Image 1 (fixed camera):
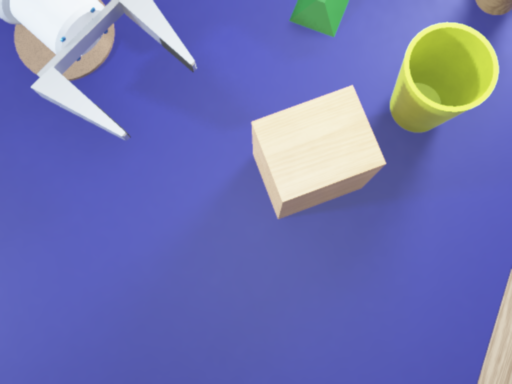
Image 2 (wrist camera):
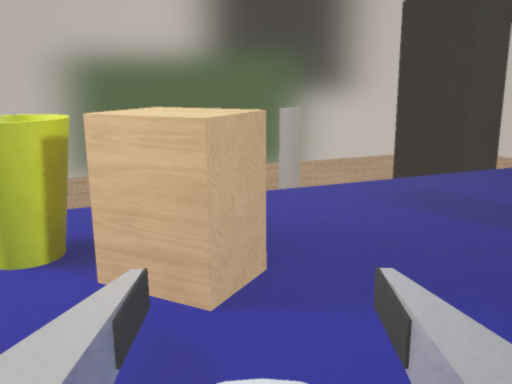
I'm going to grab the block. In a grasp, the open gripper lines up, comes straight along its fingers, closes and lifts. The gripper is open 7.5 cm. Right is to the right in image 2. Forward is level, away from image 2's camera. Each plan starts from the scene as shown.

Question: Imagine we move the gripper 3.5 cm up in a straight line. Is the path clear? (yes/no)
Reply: yes

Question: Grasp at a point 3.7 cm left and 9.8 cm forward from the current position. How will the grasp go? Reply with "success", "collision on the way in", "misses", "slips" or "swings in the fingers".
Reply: slips
